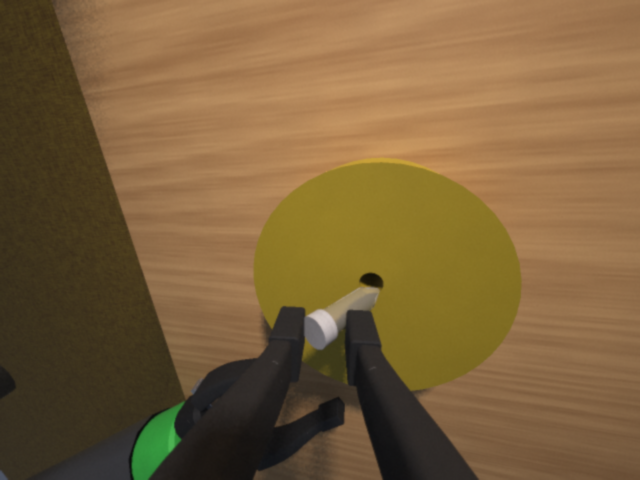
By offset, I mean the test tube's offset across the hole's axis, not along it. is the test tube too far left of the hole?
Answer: no

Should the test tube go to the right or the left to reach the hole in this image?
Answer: The left

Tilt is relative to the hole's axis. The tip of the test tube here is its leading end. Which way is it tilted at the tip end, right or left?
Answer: right

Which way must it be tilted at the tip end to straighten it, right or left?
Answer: left

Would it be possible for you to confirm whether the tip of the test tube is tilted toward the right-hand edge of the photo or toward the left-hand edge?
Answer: It is tilted toward the right-hand edge.

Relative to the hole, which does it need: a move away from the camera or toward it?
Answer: toward
